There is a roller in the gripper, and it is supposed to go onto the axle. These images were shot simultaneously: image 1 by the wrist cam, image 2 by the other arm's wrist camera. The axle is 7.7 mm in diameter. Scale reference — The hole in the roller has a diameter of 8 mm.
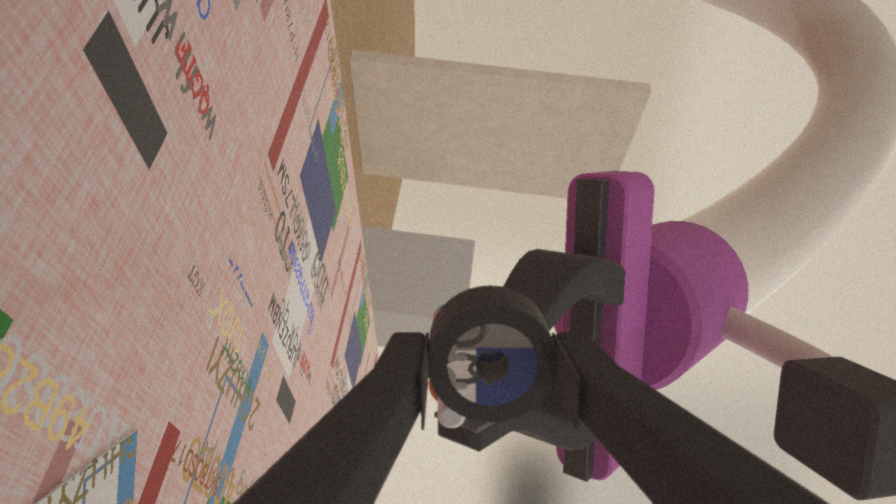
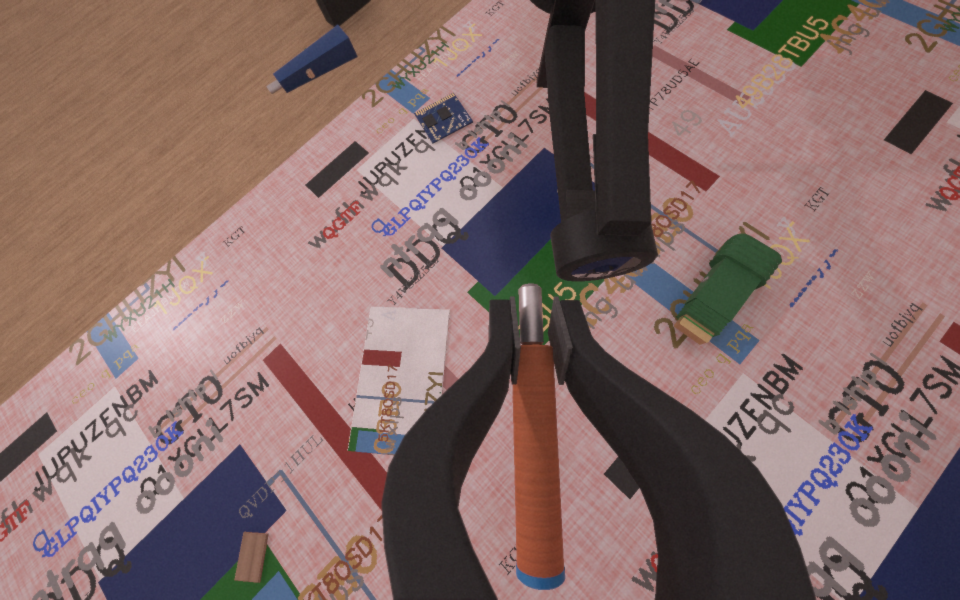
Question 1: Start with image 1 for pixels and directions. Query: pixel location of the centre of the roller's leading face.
(488, 340)
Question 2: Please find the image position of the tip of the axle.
(451, 416)
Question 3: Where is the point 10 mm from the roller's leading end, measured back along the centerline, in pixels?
(491, 357)
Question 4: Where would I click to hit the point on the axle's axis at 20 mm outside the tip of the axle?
(452, 454)
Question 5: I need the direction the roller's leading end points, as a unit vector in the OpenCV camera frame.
[0.00, -0.30, 0.96]
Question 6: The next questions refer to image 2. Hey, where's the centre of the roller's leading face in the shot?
(605, 268)
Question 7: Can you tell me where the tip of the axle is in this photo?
(529, 285)
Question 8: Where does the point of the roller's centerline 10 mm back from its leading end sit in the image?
(599, 239)
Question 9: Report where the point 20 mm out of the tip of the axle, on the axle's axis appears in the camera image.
(527, 231)
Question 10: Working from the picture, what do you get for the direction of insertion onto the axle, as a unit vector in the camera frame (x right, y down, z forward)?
[0.00, 0.98, -0.22]
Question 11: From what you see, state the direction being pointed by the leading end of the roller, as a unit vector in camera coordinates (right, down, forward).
[0.11, 0.97, -0.21]
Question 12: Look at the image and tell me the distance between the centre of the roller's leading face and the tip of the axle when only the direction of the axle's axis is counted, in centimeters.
0.31 cm
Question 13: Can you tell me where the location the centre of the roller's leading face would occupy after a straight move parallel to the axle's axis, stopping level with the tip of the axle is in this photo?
(606, 277)
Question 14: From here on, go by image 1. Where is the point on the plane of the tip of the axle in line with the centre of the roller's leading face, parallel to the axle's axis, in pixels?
(488, 336)
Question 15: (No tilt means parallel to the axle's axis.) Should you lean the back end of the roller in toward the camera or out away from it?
toward
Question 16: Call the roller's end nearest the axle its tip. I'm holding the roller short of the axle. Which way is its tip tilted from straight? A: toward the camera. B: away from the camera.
A
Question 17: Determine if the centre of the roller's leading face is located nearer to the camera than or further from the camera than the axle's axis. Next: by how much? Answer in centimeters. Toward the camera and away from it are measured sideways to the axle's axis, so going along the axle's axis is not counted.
nearer, 2.18 cm
